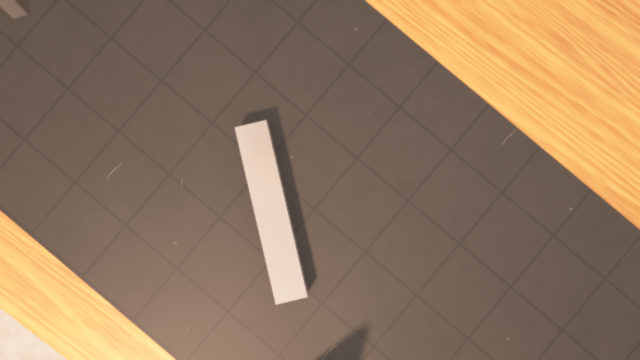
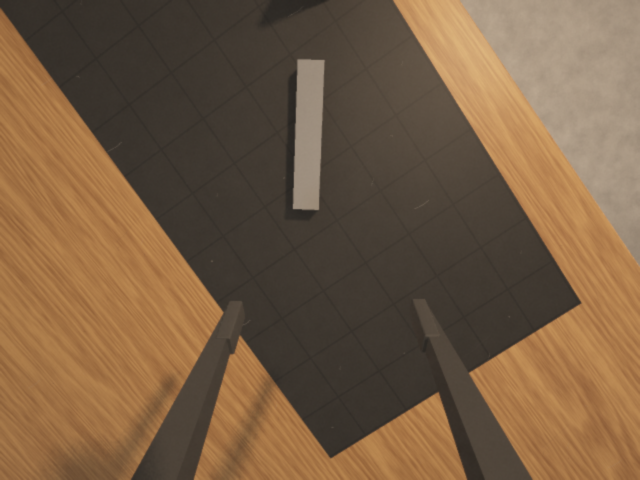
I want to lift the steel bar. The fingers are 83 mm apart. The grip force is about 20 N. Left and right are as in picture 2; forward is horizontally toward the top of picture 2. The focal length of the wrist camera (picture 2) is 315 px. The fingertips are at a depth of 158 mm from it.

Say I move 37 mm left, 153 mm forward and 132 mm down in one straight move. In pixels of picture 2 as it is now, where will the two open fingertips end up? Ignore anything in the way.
(236, 89) and (331, 87)

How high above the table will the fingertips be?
14 mm

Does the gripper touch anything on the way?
No

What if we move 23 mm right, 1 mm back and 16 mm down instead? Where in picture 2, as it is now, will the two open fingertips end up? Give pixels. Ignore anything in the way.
(293, 301) and (444, 299)

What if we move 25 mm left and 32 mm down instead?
(215, 291) and (353, 290)

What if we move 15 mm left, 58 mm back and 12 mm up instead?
(209, 433) and (380, 432)

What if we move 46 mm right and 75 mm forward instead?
(337, 157) and (513, 153)
